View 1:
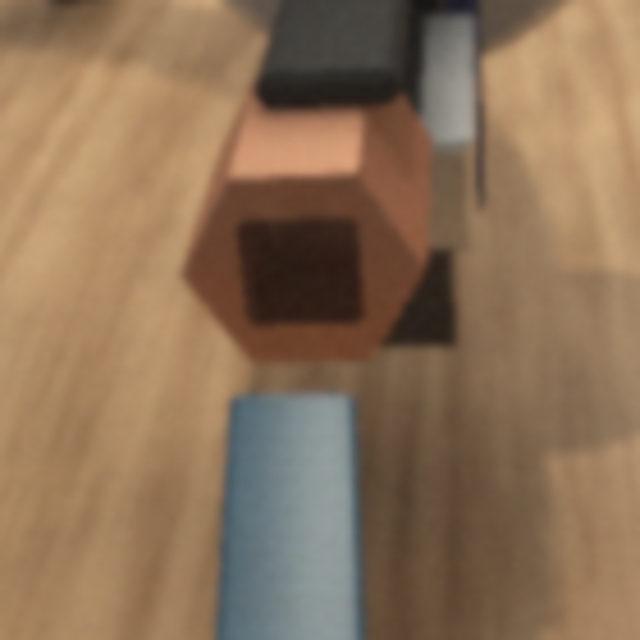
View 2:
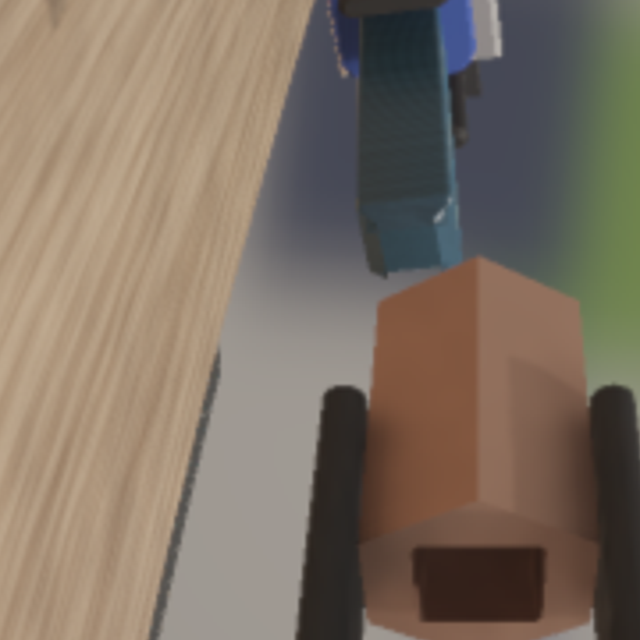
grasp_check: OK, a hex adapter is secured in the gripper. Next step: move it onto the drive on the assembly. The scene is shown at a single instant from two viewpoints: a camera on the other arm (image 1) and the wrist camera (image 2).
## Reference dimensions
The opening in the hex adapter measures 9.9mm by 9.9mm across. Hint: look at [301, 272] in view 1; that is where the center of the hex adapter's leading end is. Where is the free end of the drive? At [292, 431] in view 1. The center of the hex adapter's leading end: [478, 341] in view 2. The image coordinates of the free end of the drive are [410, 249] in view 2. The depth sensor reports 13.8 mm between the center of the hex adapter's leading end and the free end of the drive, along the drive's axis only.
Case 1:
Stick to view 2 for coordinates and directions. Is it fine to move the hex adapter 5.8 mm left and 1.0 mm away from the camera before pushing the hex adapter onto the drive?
Not yet. Swing the hex adapter's tail end 3° right and 5° away from the camera, pivoting on its leading end. Turn it 6° counterclockwise, as seen from its tail end. Then make that move, and guide it straight on.
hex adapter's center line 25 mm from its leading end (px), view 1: [324, 149]
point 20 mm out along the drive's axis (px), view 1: [293, 293]
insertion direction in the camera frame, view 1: [-0.01, 0.72, -0.70]
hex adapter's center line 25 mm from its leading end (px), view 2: [479, 561]
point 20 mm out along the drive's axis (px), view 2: [416, 404]
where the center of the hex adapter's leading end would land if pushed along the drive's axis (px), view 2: [469, 238]
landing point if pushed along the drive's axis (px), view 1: [300, 368]
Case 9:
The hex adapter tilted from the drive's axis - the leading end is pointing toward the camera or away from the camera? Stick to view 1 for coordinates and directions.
toward
